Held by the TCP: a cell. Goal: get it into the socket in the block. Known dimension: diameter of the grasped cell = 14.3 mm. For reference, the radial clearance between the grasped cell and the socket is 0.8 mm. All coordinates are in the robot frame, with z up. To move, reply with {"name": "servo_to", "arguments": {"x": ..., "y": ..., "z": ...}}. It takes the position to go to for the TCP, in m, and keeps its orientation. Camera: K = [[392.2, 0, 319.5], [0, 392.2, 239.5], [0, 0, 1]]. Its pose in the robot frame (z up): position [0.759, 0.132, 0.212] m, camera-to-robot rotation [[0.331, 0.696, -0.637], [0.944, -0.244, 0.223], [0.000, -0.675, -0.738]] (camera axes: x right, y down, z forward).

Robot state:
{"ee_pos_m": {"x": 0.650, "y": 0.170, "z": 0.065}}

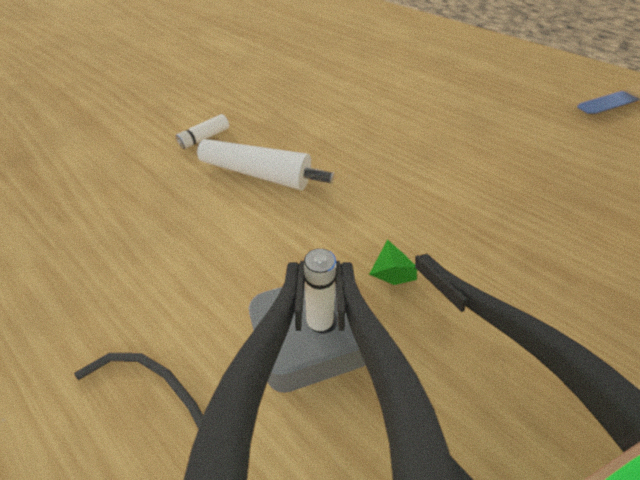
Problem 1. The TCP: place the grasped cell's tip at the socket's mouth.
{"name": "servo_to", "arguments": {"x": 0.650, "y": 0.172, "z": 0.063}}

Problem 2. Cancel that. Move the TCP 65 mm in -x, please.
{"name": "servo_to", "arguments": {"x": 0.585, "y": 0.170, "z": 0.065}}
